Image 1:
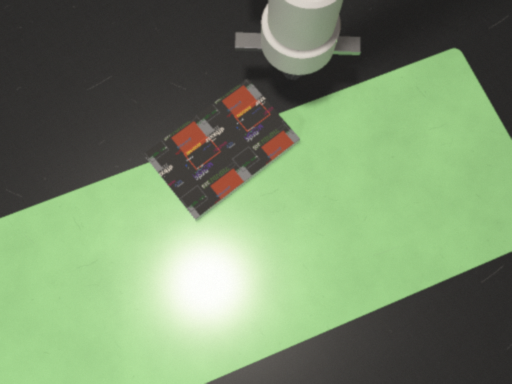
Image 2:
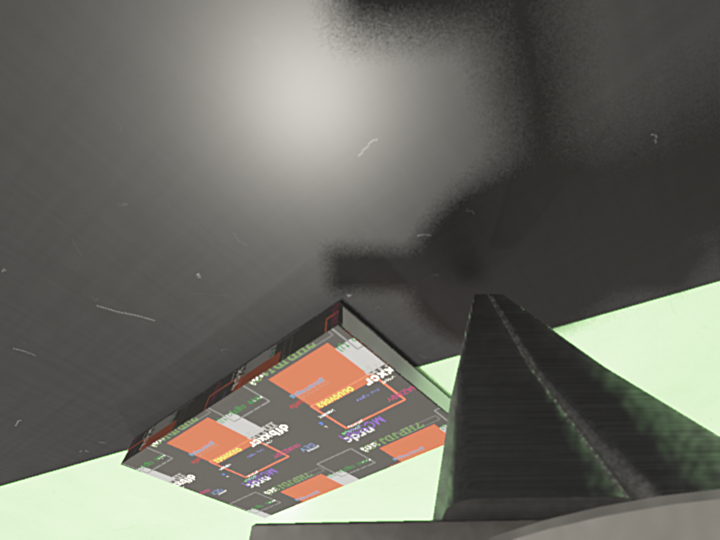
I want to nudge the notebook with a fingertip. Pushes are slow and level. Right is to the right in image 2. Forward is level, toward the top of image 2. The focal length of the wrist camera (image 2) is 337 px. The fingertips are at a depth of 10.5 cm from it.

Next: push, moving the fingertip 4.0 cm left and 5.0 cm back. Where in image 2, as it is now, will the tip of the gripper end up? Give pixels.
(356, 400)

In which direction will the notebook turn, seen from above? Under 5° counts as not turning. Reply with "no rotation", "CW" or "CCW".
no rotation
